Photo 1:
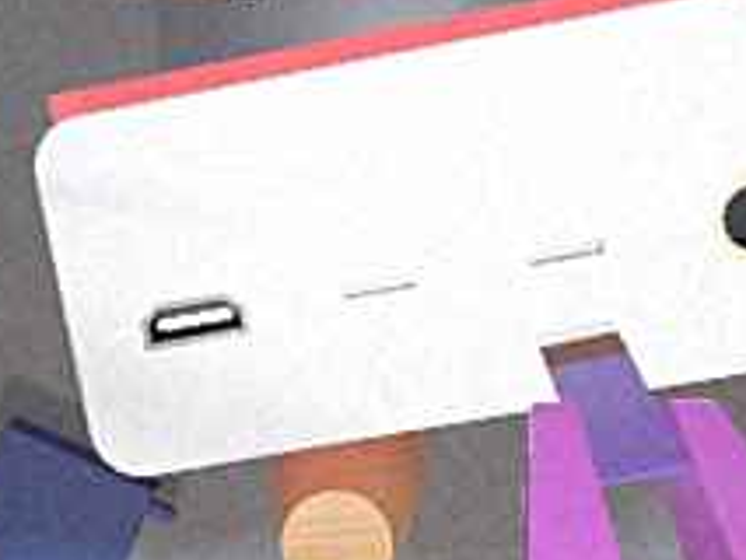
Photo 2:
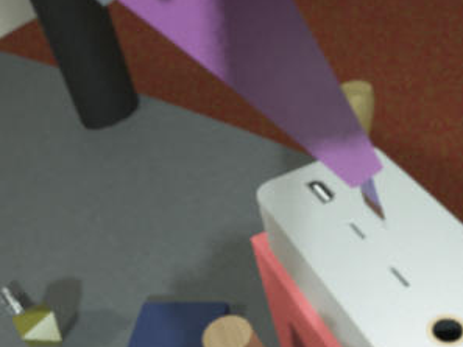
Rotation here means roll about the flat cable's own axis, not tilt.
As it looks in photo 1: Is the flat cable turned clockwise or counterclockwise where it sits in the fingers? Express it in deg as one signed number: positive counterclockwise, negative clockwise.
12
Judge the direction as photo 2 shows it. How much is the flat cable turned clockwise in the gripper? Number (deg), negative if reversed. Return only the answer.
-12
